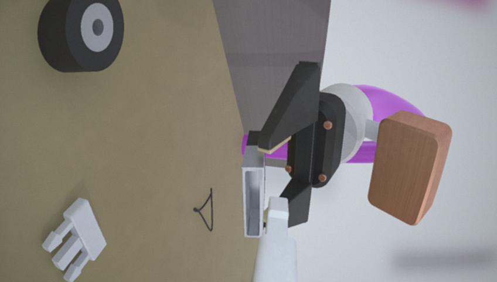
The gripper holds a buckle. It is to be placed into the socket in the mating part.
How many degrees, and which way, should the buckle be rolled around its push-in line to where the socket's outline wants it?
7° counterclockwise.

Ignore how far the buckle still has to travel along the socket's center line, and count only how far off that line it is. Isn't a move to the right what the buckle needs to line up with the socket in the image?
No

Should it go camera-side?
No.

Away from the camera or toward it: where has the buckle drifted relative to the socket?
Toward it

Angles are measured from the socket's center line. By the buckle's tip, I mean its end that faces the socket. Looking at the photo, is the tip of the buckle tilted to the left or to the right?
To the right.

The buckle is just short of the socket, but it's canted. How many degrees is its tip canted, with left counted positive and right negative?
-3°

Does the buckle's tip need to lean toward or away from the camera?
It needs to lean toward the camera.
